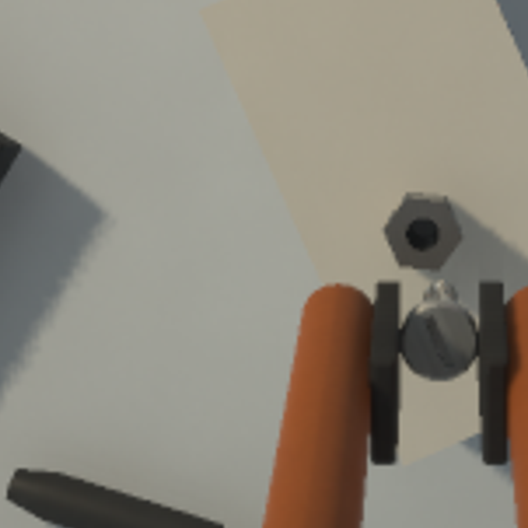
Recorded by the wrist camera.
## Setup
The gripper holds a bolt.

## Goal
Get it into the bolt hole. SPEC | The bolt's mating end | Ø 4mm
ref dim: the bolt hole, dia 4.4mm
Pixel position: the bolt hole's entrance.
(422, 234)
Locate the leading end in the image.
(441, 298)
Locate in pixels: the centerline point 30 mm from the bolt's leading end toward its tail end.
(439, 341)
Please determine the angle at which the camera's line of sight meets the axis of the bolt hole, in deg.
6 deg
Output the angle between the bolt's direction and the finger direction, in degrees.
15 deg
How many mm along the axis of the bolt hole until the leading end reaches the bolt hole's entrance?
Hard to tell from nearly end-on: probably 28 to 52 mm. A side view would settle it.
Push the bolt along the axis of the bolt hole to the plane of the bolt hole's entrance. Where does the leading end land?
(440, 262)
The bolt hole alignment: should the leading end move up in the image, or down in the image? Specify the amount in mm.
up, 3.7 mm
